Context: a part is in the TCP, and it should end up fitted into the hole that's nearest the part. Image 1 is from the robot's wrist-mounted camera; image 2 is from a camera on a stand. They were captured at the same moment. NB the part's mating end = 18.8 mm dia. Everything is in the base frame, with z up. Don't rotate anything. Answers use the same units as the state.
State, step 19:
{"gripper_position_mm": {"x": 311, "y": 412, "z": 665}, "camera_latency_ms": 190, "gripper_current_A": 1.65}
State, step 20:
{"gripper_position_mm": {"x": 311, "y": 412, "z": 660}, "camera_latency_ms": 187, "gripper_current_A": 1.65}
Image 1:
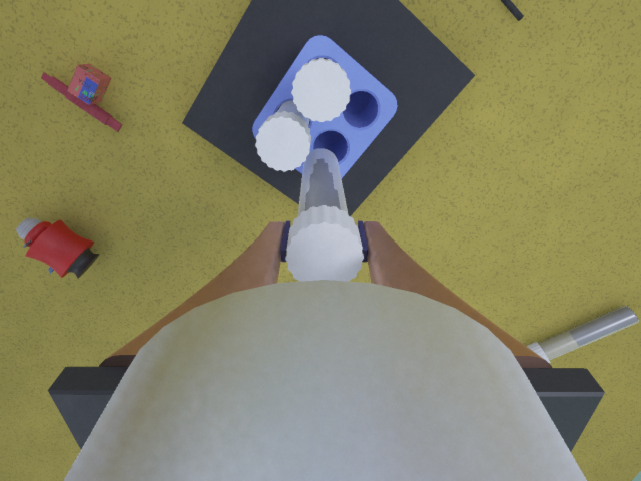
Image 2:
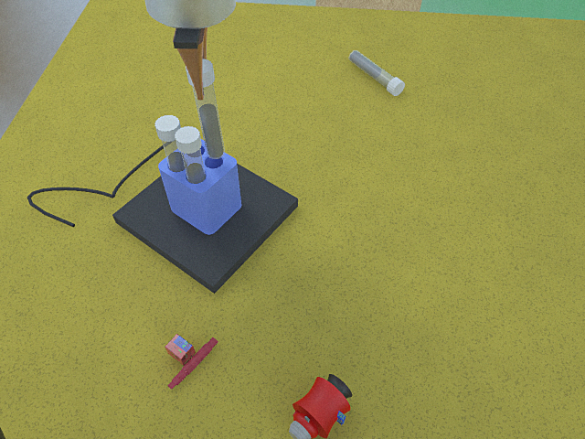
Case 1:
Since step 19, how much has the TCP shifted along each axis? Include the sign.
{"x": 0, "y": 0, "z": -5}
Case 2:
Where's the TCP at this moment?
{"x": 311, "y": 412, "z": 660}
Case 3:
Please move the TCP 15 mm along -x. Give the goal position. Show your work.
Now at {"x": 311, "y": 412, "z": 660}
Move by {"x": -15, "y": 0, "z": 0}
x: 311 - 15 = 296
y: 412 + 0 = 412
z: 660 + 0 = 660
So: {"x": 296, "y": 412, "z": 660}
